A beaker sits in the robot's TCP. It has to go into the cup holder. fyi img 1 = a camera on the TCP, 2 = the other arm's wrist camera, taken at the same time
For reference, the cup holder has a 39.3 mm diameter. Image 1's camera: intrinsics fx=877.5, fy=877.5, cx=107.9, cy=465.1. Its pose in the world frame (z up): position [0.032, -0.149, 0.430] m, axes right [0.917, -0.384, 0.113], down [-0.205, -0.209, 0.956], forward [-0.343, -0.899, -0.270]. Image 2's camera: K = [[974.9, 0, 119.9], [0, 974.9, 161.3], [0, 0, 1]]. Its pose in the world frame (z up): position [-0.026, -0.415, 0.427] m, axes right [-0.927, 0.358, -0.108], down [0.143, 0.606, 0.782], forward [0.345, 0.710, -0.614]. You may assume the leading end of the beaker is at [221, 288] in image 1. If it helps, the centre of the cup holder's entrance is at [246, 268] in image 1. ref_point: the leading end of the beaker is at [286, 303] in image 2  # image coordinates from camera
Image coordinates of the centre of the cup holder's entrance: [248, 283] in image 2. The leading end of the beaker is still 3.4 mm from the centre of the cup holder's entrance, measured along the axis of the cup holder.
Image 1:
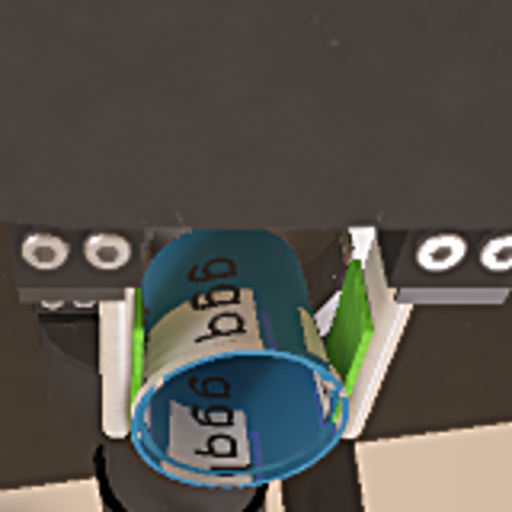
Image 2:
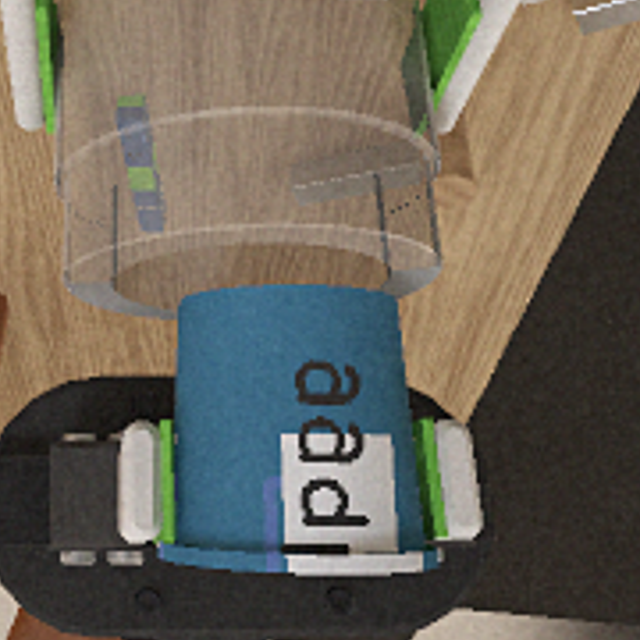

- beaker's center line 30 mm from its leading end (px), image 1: [236, 410]
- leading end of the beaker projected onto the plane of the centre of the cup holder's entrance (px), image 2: [284, 279]
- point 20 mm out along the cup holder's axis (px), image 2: [257, 427]

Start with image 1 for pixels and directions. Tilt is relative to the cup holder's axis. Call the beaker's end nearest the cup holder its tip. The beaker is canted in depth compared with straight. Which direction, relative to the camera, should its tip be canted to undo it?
Toward the camera

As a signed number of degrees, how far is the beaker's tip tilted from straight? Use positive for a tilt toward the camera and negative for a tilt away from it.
-4°
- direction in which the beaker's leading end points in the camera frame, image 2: [0.02, -0.96, 0.29]
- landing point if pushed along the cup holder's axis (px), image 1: [220, 275]
